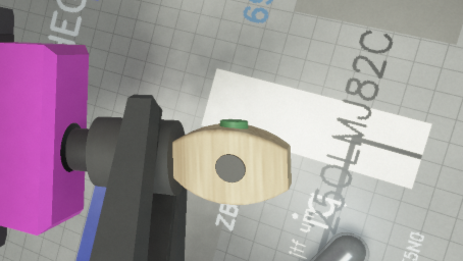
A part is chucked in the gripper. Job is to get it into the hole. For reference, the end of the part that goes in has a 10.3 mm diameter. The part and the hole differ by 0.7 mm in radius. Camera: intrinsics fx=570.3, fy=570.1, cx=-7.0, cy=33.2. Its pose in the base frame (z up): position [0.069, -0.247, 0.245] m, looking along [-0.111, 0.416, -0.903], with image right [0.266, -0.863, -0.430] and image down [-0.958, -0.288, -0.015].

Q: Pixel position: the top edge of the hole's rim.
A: (75, 123)
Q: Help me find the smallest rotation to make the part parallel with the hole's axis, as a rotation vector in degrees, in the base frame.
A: [-3, -1, -3]
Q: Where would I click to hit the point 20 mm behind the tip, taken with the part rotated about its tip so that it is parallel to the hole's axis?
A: (152, 161)
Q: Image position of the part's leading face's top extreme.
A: (75, 129)
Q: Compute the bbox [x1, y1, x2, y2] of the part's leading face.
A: [65, 129, 82, 169]
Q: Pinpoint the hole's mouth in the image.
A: (72, 147)
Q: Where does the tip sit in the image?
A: (74, 149)
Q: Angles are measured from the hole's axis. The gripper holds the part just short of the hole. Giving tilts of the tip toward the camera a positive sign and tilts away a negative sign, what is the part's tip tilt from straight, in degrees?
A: +2°
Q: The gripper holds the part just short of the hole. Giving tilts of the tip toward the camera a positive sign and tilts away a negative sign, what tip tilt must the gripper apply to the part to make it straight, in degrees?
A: -2°
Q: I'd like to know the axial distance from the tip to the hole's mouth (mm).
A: 1
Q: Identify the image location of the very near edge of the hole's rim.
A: (61, 145)
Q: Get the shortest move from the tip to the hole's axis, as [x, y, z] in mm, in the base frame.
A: [0.3, 0.1, 0.0]
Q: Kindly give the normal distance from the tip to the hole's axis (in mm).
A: 0
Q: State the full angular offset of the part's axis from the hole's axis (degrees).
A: 5
